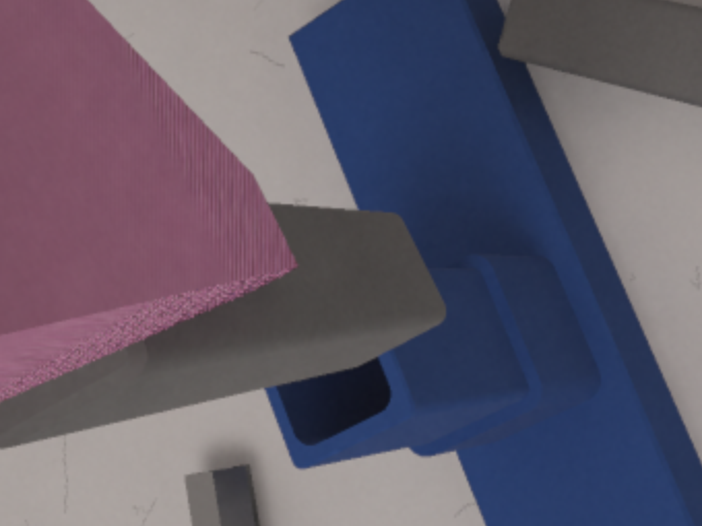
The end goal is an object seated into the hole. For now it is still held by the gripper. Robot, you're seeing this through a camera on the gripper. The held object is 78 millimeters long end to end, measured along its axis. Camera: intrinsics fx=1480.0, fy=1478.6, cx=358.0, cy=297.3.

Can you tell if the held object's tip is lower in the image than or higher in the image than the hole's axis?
higher

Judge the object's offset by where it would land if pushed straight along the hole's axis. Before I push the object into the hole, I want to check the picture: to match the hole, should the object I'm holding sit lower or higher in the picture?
lower

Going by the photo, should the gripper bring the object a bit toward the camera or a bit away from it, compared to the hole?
A bit away from the camera, 16 mm.

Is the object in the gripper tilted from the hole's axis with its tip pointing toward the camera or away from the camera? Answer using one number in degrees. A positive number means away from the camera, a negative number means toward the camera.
+14

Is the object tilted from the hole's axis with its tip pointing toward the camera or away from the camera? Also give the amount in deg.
14° away

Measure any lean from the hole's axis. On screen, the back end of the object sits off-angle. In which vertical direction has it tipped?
Down
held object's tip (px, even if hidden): [373, 290]
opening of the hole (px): [325, 370]
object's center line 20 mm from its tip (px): [315, 295]
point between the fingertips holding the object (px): [179, 279]
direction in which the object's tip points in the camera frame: [0.32, -0.03, 0.95]
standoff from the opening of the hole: 13 mm
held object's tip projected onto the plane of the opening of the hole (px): [427, 288]
